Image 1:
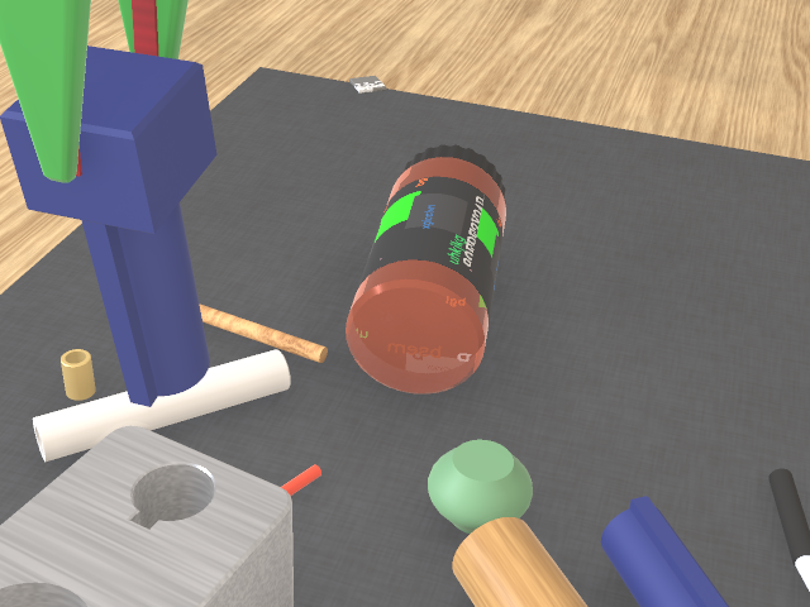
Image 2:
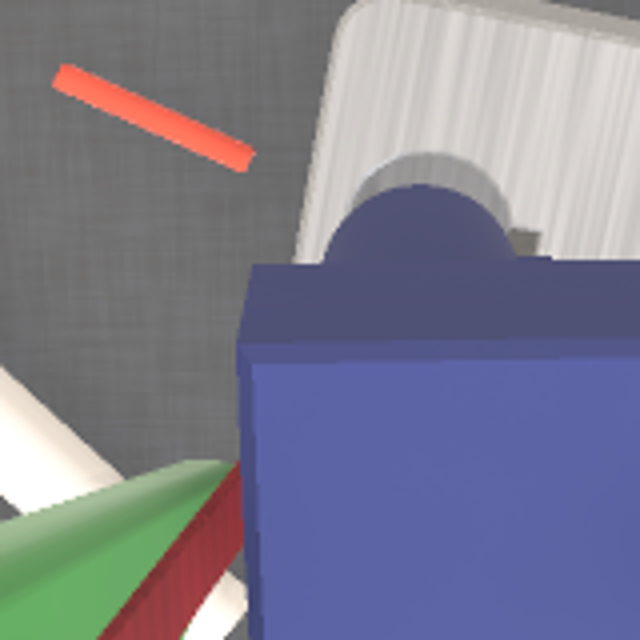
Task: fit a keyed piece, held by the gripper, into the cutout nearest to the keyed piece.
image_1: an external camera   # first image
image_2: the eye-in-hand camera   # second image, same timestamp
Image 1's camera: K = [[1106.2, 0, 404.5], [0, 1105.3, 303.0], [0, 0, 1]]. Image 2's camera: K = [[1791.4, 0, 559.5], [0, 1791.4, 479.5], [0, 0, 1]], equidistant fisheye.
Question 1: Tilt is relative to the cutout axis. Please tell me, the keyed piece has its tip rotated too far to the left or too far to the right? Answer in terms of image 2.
Too far to the left.
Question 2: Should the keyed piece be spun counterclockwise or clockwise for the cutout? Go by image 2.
Clockwise
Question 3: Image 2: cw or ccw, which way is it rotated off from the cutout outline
ccw
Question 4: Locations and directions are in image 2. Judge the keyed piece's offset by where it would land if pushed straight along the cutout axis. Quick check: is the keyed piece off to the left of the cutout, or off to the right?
It's off to the right.
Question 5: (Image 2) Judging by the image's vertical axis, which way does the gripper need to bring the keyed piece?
Down
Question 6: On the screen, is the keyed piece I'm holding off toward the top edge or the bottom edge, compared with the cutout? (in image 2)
top
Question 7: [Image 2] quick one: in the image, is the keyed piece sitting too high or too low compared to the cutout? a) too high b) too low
a
